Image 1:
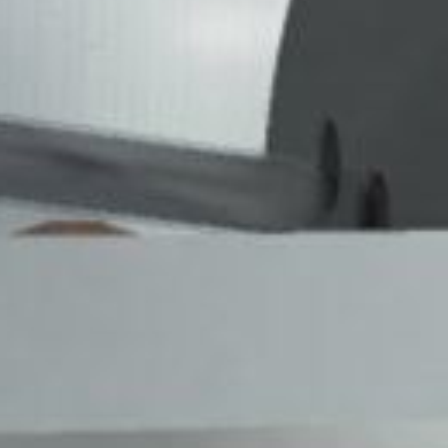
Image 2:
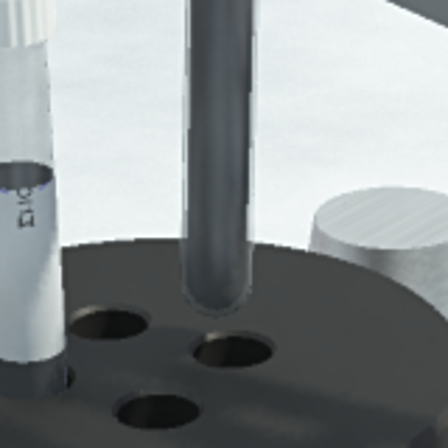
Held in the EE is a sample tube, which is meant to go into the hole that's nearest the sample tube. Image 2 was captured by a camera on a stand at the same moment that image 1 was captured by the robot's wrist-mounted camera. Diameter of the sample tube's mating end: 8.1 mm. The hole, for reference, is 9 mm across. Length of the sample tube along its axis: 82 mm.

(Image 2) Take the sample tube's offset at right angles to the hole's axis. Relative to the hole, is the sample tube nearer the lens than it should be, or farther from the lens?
Farther
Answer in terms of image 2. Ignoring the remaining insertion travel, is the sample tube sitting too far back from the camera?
Yes.
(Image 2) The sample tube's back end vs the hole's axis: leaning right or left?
right
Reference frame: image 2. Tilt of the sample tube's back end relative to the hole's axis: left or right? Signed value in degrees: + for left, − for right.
-3
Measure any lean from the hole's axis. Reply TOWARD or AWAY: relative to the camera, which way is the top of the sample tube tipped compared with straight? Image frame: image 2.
AWAY
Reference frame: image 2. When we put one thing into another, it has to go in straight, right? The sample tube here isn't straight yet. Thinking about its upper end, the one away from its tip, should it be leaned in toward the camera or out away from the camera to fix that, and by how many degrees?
In toward the camera, 7 degrees.
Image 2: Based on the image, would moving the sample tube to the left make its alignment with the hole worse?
Yes
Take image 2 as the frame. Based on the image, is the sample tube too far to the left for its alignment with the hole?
Yes
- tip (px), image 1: (330, 205)
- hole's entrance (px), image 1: (372, 220)
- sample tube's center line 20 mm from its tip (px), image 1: (121, 176)
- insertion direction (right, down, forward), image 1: [1.00, 0.01, -0.02]
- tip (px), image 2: (215, 315)
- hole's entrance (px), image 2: (232, 349)
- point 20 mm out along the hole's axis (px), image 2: (227, 187)
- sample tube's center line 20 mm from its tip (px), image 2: (219, 145)
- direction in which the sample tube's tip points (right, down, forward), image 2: [-0.06, 0.95, 0.31]
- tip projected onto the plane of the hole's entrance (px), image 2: (216, 342)
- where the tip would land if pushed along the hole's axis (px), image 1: (366, 205)
